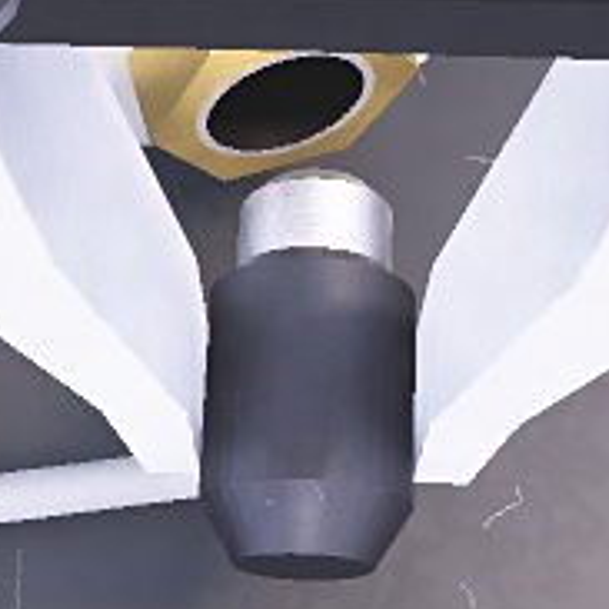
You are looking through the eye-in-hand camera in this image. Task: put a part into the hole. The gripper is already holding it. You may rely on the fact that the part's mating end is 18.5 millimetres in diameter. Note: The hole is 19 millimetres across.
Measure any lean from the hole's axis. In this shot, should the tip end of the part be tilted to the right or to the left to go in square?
It should be tilted to the left.

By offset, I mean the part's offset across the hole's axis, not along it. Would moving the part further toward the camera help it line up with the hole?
Yes

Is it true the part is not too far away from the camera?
No

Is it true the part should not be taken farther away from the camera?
Yes
